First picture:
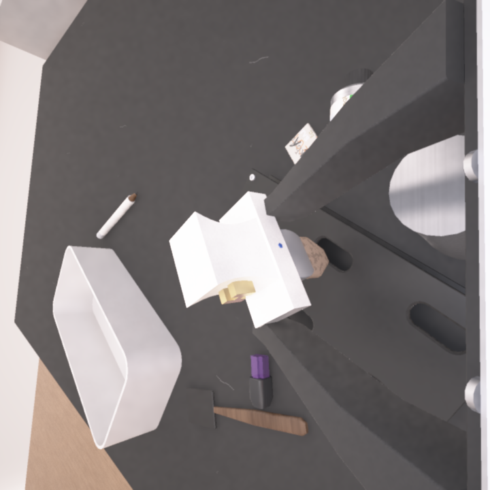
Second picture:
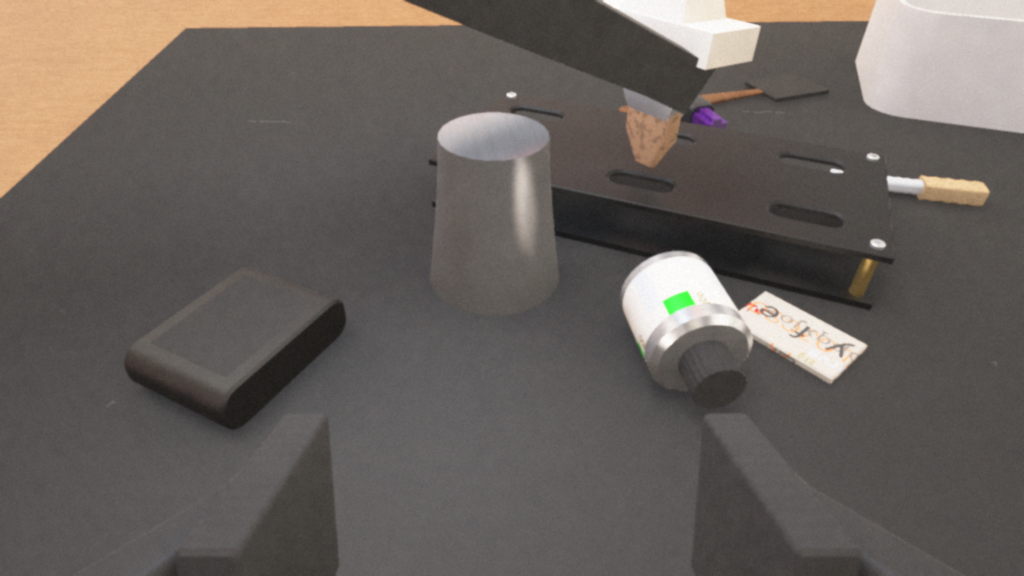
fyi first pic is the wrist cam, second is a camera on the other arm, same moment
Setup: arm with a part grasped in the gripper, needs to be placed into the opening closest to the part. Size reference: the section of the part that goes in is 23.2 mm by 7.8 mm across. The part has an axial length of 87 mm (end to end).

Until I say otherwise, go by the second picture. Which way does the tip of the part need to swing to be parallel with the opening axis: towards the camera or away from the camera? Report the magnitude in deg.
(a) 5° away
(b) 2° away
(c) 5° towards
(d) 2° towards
a

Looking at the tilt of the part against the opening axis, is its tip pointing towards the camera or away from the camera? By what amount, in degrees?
Towards, 5°

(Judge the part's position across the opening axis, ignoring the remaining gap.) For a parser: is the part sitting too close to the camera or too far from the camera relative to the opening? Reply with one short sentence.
It is too far from the camera.

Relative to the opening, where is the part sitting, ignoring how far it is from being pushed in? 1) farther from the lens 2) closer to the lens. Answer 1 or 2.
1

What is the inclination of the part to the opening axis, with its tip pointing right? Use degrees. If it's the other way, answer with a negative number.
-1

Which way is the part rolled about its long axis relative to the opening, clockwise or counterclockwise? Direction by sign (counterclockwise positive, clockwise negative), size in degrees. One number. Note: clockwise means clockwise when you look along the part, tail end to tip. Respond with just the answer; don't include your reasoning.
-31

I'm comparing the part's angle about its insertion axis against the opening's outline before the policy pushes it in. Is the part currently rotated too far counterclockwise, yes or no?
No.

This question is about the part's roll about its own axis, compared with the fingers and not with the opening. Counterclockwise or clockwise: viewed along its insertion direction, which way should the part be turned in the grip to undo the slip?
It should be turned clockwise in the grip.

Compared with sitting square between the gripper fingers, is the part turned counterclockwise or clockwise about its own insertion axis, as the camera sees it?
Counterclockwise

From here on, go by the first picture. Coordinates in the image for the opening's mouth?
(332, 253)

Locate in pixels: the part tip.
(323, 256)

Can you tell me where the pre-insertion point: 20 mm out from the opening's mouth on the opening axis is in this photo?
(312, 251)

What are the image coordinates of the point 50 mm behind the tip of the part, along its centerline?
(260, 258)

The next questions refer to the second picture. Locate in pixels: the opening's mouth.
(641, 180)

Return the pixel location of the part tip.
(645, 163)

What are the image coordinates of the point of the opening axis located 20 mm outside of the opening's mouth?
(648, 133)

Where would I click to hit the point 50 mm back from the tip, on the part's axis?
(668, 29)

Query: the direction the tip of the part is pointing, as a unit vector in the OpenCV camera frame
[-0.05, 0.83, 0.56]

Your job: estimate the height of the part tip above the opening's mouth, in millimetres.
7 mm

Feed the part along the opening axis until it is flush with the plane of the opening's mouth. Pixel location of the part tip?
(642, 177)

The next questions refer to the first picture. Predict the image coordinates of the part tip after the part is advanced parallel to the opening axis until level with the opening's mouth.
(329, 257)

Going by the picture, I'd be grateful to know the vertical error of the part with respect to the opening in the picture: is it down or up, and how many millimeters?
Down, 2 mm
